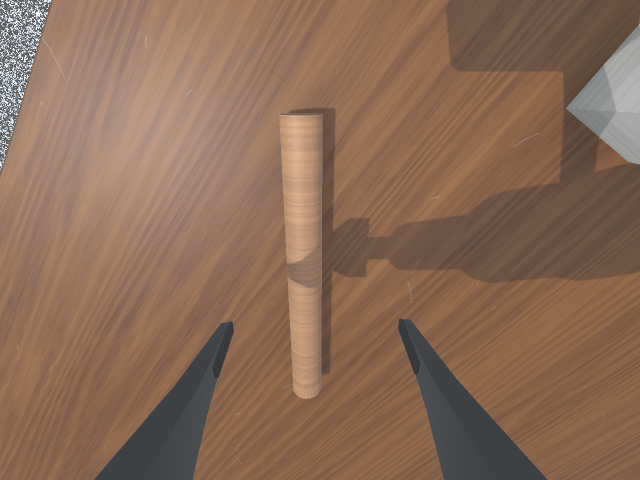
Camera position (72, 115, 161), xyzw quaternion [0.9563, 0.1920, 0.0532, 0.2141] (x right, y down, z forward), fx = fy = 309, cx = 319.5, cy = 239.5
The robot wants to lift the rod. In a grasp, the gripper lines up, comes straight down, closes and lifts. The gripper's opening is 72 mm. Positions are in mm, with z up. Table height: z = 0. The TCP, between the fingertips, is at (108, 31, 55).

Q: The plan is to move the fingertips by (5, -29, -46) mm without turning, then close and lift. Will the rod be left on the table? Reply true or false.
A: false

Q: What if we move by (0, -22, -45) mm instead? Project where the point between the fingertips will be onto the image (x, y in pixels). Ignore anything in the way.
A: (301, 300)

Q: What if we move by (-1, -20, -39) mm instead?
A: (300, 302)

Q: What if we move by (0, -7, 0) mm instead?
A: (310, 335)

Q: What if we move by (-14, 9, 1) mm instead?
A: (293, 300)
